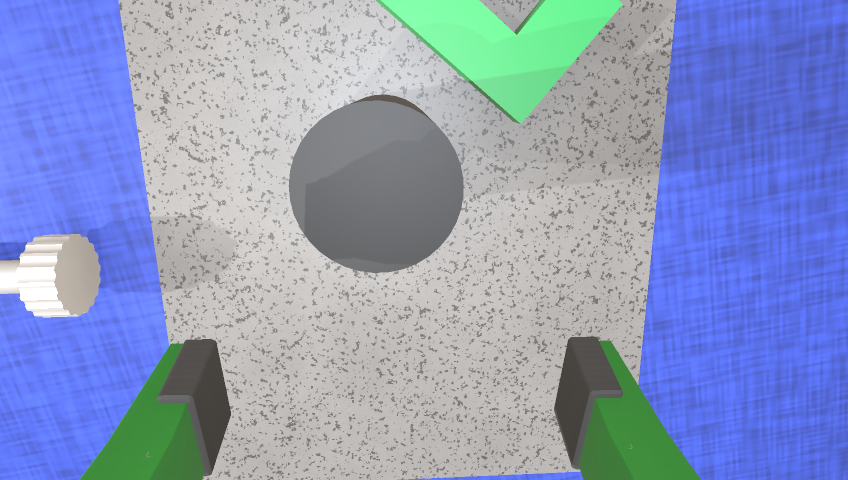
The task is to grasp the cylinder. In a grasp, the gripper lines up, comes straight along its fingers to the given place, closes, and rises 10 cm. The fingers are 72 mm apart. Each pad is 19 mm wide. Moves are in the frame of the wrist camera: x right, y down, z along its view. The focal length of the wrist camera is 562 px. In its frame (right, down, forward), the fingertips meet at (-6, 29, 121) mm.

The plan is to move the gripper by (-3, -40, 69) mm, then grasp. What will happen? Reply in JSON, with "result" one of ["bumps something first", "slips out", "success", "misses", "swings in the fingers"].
{"result": "success"}

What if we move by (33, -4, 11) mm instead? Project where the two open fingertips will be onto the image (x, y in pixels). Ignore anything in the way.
(385, 347) and (687, 345)

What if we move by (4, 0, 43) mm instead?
(292, 341) and (538, 339)
